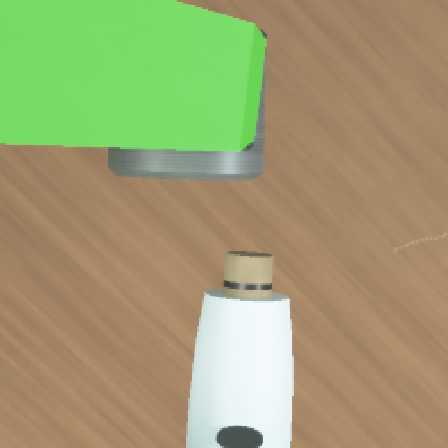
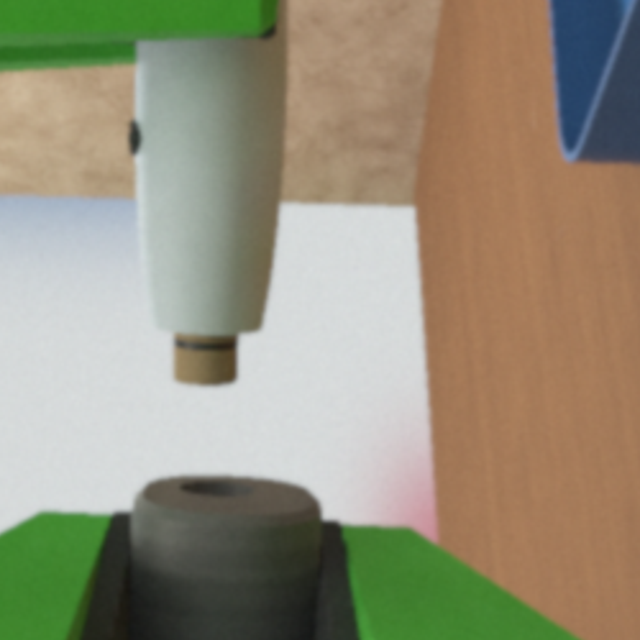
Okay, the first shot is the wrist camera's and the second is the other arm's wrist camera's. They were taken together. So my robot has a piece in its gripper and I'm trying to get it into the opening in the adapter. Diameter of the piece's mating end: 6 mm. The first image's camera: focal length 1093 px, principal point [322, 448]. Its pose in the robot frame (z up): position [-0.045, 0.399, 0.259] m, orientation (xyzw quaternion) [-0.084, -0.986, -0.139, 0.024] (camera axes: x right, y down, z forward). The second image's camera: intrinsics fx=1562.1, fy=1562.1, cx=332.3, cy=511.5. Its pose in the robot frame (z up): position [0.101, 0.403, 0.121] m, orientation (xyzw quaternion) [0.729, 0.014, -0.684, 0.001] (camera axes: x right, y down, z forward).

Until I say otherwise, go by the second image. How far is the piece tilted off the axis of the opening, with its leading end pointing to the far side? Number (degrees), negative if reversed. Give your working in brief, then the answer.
If it were straight, the piece would be seen about 82° from end-on
It's seen about 80° from end-on
Its rear end leans 82 - 80 = 2° to the near side, so its leading end points to the far side
Answer: 2
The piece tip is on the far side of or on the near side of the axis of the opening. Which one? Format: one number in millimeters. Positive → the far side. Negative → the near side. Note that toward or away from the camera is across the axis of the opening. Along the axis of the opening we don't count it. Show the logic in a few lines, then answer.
The second image: leading end at [204, 380], opening at [217, 488]
The first image: leading end at [249, 254], opening at [203, 176]
Let g be the gap along the axis, d the offset away from the second image's camera, and s the offset to the right in the second image
s ≈ -1.5 mm
In the second image it looks 9.9 mm out along the axis: 0.98 g + 0.2 d = 9.9
In the first image it looks 5.6 mm across the axis (right is positive): 1.0 d + 0.04 s = 5.6
Solving: g = 8.9 mm, d = 5.7 mm
Answer: 5.7
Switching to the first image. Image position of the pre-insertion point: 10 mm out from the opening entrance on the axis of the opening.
[203, 259]
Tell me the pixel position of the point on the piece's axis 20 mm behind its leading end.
[240, 412]
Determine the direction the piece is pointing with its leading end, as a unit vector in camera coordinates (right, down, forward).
[0.08, -0.96, -0.28]
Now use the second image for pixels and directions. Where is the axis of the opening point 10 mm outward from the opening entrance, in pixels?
[222, 378]
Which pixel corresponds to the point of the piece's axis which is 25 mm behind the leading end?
[211, 101]
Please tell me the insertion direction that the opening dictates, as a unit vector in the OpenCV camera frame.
[-0.06, 0.98, 0.21]
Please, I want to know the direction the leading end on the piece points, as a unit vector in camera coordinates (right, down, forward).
[-0.04, 0.97, 0.25]
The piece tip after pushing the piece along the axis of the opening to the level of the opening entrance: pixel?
[201, 475]
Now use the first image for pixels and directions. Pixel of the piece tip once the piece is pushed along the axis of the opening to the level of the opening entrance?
[250, 178]
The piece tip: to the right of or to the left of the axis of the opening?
right
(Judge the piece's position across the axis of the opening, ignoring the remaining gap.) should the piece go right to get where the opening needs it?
no
